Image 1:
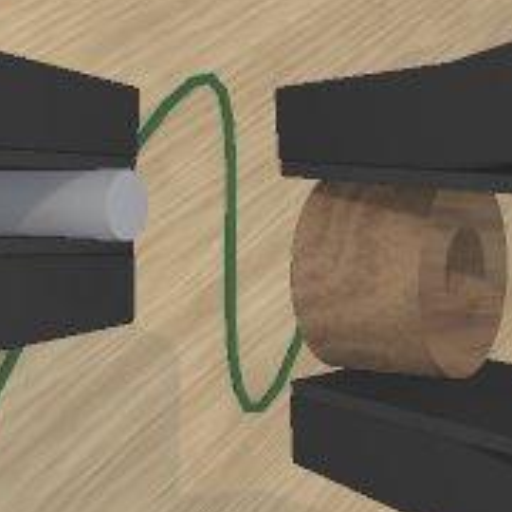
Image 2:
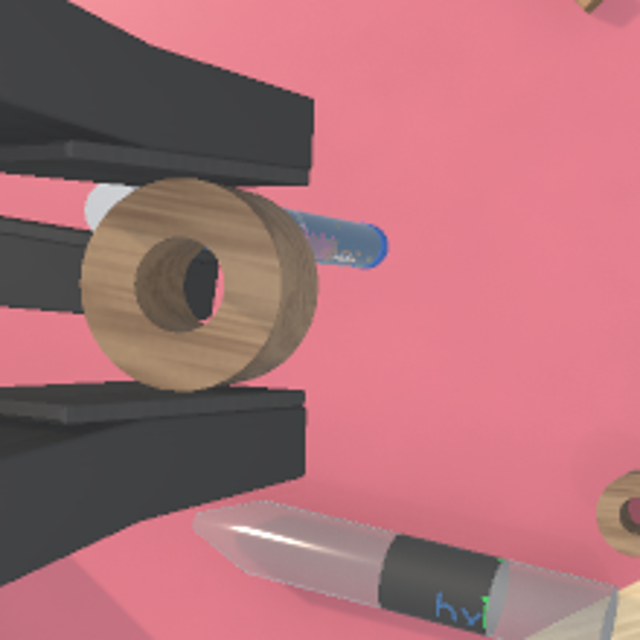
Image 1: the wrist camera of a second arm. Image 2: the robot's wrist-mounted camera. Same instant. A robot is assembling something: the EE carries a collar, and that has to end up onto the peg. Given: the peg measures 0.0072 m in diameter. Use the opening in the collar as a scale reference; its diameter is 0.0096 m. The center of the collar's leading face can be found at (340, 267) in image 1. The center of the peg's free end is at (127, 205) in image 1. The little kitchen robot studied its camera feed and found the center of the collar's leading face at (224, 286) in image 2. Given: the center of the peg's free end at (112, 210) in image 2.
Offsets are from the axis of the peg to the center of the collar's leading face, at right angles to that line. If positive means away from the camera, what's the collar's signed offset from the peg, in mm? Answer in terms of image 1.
+20 mm
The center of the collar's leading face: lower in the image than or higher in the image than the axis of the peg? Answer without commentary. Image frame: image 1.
Lower
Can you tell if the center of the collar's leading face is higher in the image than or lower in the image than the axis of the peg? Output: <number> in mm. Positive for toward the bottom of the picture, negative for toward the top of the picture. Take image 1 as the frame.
6
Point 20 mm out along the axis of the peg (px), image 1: (299, 209)
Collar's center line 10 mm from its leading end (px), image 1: (426, 271)
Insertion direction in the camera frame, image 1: [-0.80, -0.03, 0.60]
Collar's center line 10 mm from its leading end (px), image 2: (193, 285)
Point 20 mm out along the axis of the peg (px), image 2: (39, 199)
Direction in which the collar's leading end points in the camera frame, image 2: [0.25, -0.01, 0.97]
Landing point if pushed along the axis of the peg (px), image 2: (261, 287)
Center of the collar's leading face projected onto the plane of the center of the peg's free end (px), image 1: (234, 262)
